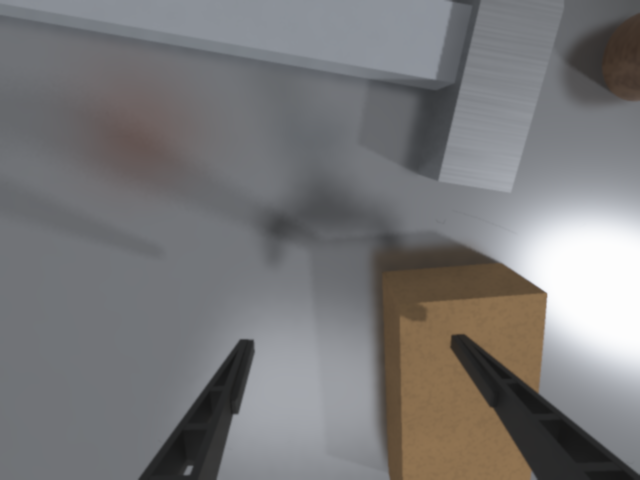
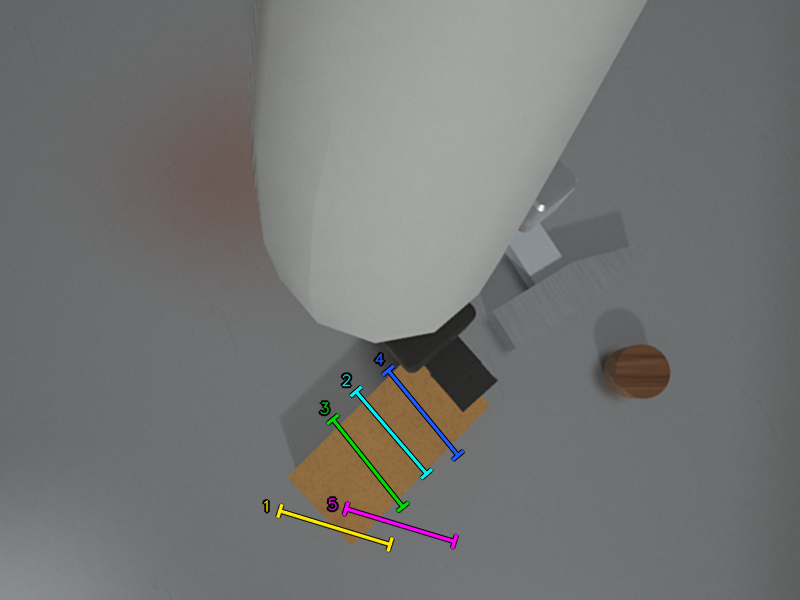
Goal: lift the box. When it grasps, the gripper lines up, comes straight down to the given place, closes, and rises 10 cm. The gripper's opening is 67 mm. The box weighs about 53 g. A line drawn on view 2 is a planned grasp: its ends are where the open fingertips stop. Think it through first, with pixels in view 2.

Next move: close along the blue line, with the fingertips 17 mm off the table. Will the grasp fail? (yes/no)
Open fingertips: (388, 370) and (457, 455)
Way in: clear.
The fingers overlap it by 17 mm from their tips.
Width at the pads: 54 mm
Once gripped, the pads press on it head-on.
Weight: about 53 g
Center of mass: (390, 439), 26 mm horizontally from the middle of where it's gripped
The pads can hold that.
Answer: no
